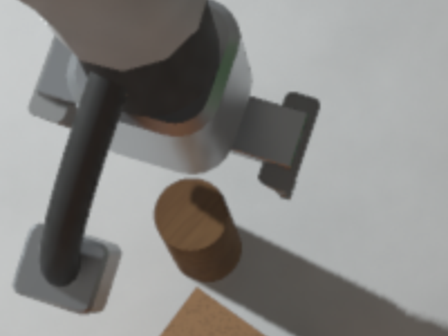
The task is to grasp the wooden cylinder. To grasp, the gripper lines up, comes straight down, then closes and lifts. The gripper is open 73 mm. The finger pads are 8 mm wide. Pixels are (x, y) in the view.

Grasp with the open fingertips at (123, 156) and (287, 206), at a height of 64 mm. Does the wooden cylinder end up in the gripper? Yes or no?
No
